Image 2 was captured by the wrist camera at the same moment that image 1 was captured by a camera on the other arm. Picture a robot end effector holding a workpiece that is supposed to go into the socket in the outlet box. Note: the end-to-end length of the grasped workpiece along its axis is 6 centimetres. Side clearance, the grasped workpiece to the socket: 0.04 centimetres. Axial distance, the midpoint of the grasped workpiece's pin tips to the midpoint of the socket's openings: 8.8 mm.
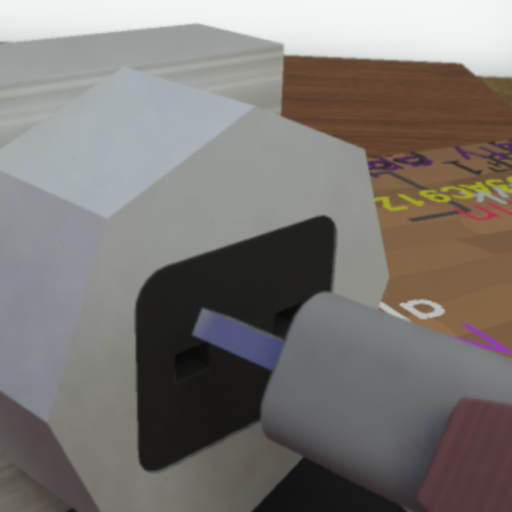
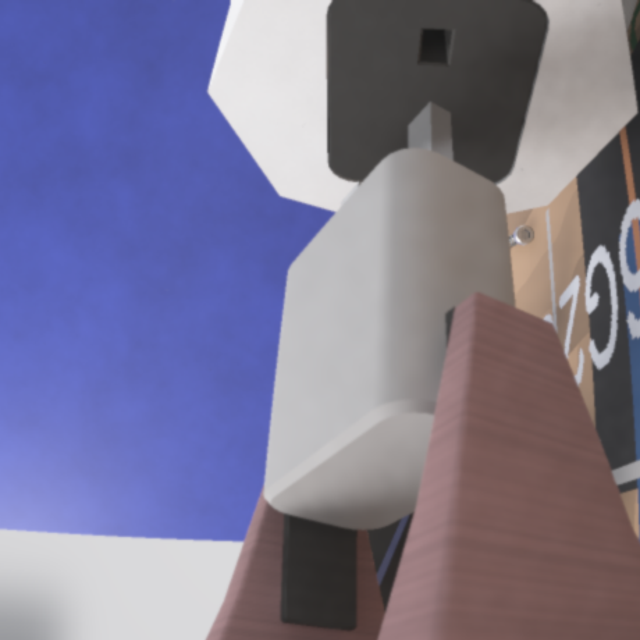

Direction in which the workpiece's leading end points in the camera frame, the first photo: [-0.77, -0.31, 0.56]
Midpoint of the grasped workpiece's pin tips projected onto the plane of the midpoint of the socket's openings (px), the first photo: (214, 318)
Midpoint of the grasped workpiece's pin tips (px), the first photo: (254, 338)

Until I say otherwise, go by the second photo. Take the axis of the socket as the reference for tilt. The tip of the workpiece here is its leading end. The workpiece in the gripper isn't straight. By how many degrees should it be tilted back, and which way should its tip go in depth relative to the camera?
2°, tip toward the camera

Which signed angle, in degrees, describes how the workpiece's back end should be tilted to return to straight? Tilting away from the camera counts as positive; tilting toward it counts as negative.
+2°
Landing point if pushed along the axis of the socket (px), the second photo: (391, 124)

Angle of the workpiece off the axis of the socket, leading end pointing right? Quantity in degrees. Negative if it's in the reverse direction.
1

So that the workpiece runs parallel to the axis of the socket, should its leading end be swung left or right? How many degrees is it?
Left, 1 deg
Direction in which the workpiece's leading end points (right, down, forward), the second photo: [0.02, -0.87, 0.49]
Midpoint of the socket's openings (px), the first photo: (244, 340)
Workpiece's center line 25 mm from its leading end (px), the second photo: (389, 267)
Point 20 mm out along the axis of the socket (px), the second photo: (435, 176)

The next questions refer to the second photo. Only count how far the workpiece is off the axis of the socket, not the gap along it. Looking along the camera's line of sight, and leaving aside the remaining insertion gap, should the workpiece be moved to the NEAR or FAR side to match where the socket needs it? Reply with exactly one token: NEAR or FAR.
NEAR

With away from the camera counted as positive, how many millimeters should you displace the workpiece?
-6 mm
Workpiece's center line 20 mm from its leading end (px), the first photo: (357, 382)
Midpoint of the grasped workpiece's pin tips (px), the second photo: (392, 157)

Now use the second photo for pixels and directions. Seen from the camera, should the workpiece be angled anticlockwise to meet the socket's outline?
Yes

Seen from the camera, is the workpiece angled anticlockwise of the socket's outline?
No
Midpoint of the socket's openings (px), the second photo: (429, 97)
